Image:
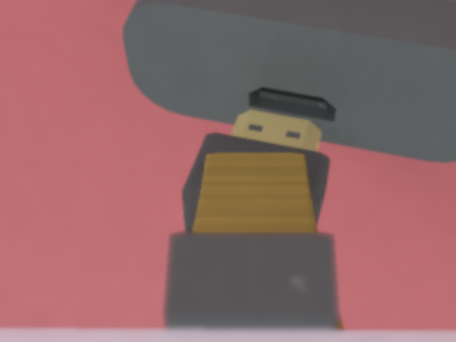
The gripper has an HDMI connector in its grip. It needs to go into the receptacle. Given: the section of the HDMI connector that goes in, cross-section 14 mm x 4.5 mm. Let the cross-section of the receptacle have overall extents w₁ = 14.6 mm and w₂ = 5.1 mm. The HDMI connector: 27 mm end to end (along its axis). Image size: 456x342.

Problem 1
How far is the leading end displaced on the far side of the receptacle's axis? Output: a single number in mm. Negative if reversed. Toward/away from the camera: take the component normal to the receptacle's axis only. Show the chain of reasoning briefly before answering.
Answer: Leading end at (279, 124), receptacle at (291, 103)
Gap along the axis ≈ 2.8 mm
Pushed straight in, it lands at (283, 111)
Its miss has a component of 10.7 px to the far side
Scale that way ≈ 4.07 px/mm
Offset = 10.7 / 4.07 = 2.6 mm
Answer: +2.6

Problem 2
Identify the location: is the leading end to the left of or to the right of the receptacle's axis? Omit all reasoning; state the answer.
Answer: left

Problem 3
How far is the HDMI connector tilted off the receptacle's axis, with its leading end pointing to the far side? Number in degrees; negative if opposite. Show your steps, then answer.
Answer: Leading end at (279, 124)
10 mm back along its center line: (265, 166)
If it were straight, that would be at (265, 170)
The difference has a component of 3.9 px to the near side
At about 3.84 px/mm, that's 3.9 / 3.84 = 1.0 mm
Its rear end leans asin(1.0 / 10) = 6° that way, so its leading end points to the far side
Answer: +6

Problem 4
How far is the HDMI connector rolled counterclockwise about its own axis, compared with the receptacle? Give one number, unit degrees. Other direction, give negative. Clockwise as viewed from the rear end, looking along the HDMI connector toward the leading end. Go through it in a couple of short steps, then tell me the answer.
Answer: Across its leading end, its midline runs from (238, 116) to (321, 131)
Matched to the receptacle, that would run from (238, 116) to (321, 131)
So it's rolled about 0°
Answer: 0

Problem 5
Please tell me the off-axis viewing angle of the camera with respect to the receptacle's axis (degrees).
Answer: 48

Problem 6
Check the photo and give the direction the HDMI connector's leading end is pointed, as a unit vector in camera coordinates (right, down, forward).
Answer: [0.26, -0.73, 0.63]

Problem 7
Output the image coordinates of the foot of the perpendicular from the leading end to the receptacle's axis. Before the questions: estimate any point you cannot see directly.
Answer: (288, 115)
